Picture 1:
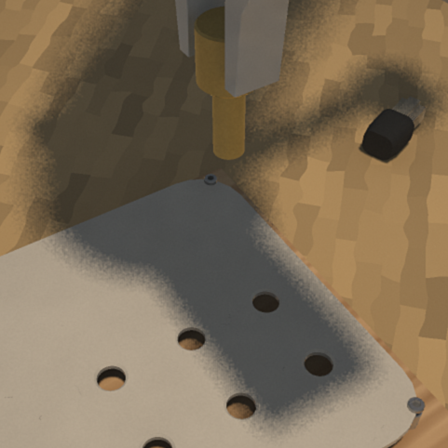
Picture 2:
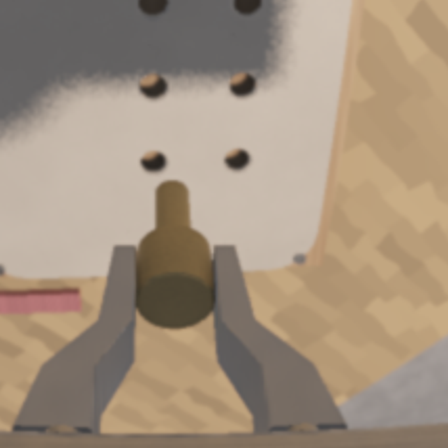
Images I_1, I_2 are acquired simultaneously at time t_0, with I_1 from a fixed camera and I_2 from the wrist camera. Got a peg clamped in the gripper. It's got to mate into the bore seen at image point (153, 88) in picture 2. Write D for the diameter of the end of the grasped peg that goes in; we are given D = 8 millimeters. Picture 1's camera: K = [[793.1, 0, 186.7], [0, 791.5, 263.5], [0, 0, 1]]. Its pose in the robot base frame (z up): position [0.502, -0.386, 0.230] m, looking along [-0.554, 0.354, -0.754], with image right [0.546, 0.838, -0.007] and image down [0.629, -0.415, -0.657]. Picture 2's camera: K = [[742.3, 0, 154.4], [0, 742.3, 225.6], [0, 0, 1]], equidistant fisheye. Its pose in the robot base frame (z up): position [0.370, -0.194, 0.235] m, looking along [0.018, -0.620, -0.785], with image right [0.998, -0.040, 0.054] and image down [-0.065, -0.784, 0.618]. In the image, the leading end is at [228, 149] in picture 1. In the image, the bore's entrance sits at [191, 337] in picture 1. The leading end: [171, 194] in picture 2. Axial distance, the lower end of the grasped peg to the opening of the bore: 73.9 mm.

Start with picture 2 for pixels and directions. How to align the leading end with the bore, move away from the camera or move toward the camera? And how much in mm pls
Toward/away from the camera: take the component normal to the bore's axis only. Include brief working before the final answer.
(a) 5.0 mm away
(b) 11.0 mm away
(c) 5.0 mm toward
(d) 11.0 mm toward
Picture 2: leading end at [171, 194], bore at [153, 88]
Picture 1: leading end at [228, 149], bore at [191, 337]
Let g be the gap along the axis, d the offset away from picture 2's camera, and s the offset to the right in picture 2
s ≈ 1.5 mm
In picture 2 it looks 24.5 mm out along the axis: 0.46 g + 0.89 d - 0.01 s = 24.5
In picture 1 it looks 47.6 mm out along the axis: 0.58 g - 0.49 d - 0.65 s = 47.6
Solving: g = 74.5 mm, d = -11.0 mm
=> b

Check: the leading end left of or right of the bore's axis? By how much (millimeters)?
1.5 mm right

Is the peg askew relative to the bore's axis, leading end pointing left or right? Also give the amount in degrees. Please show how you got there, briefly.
Leading end at [171, 194]
30 mm back along its center line: [174, 283]
If it were straight, that would be at [182, 282]
The difference has a component of 8.3 px left
At about 5.06 px/mm, that's 8.3 / 5.06 = 1.6 mm
Its rear end leans asin(1.6 / 30) = 3° that way, so its leading end points right
=> 3 degrees right
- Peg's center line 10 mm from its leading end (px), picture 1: [228, 117]
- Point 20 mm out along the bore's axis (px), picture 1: [191, 298]
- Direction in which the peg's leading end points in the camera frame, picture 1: [0.04, 0.69, 0.72]
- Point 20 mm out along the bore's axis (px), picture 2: [157, 119]
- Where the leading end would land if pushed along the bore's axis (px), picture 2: [154, 56]
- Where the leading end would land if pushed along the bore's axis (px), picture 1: [221, 323]

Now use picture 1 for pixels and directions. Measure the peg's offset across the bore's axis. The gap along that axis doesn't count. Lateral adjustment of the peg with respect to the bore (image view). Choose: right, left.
Left

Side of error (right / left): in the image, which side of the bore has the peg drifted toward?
Right

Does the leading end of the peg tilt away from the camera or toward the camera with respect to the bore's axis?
Toward
